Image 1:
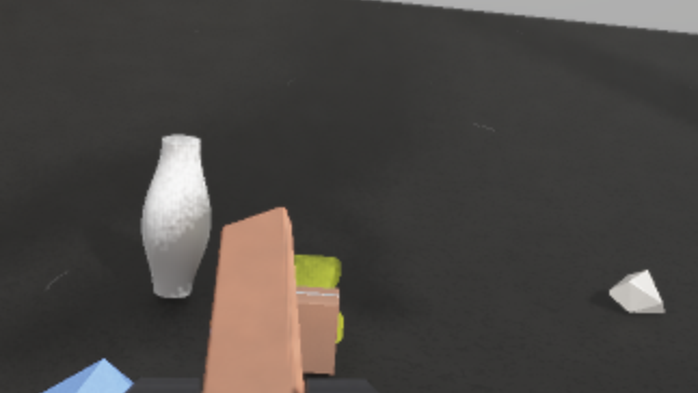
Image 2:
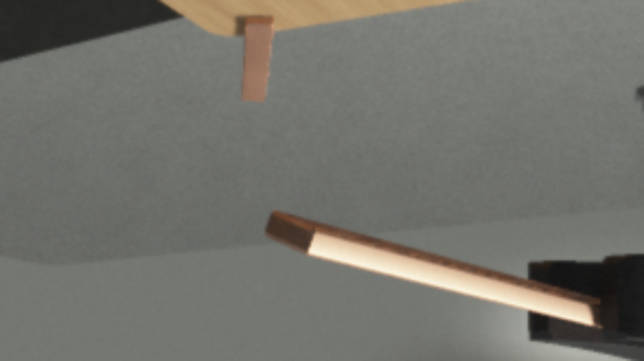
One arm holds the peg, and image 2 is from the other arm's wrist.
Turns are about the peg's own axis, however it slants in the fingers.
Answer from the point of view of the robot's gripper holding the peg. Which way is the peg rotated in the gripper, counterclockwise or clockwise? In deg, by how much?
Counterclockwise, 21°

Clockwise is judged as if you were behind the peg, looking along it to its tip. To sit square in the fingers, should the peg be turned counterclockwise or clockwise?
Clockwise

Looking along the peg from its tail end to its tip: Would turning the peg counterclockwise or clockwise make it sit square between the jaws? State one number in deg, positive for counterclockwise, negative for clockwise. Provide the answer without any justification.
-21
